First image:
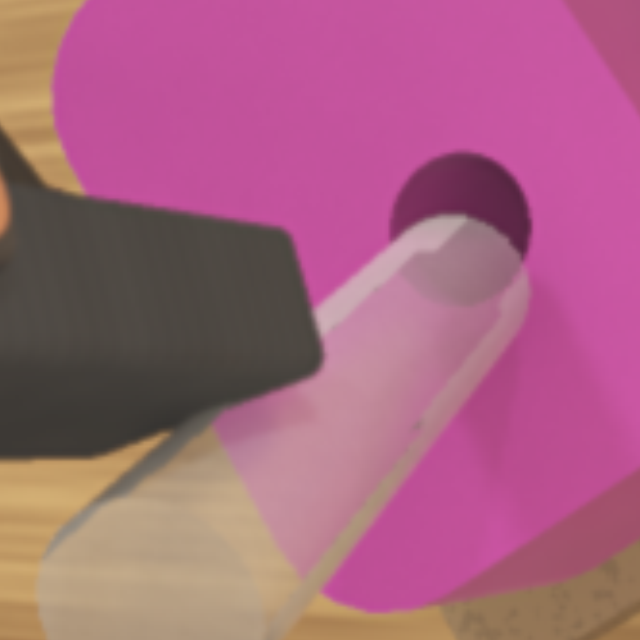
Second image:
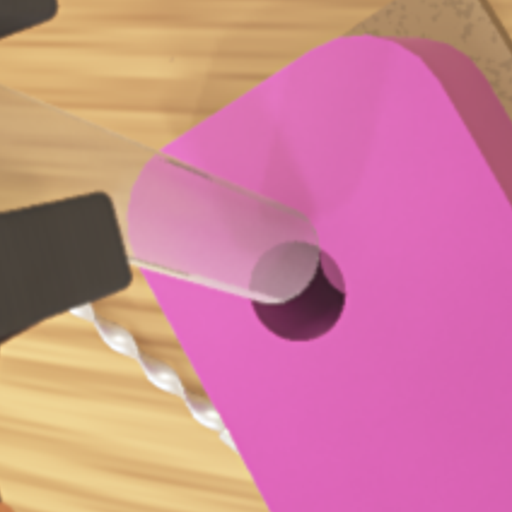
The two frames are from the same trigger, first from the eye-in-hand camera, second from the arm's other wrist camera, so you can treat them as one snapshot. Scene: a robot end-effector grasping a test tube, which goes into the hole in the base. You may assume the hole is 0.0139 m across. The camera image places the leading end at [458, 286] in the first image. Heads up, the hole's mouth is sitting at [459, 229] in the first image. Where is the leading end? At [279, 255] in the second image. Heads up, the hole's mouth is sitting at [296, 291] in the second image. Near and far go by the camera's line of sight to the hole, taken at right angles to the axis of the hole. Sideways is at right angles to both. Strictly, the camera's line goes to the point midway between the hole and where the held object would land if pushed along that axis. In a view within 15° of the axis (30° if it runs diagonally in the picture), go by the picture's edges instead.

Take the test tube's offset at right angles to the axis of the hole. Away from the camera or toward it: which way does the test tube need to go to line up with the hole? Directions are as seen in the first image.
away

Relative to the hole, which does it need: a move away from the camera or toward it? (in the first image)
away

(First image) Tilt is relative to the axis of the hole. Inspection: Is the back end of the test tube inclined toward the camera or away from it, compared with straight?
The back end is inclined 15° toward the camera.

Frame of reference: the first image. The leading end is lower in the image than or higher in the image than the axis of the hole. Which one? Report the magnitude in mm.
lower, 5 mm

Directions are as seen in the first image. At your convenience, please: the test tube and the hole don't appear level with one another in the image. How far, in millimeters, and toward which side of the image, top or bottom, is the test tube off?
Toward the bottom, 5 mm

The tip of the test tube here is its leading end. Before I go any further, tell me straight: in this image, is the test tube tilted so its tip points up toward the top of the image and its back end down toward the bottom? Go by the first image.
Yes

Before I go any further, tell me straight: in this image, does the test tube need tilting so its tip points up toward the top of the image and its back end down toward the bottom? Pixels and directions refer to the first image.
No
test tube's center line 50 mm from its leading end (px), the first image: [278, 476]
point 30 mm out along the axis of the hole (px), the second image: [211, 339]
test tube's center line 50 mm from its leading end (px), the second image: [35, 168]
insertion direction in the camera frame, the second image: [0.55, -0.04, 0.84]
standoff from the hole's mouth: 3 mm
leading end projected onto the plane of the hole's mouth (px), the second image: [287, 251]
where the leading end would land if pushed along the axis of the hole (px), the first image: [474, 289]
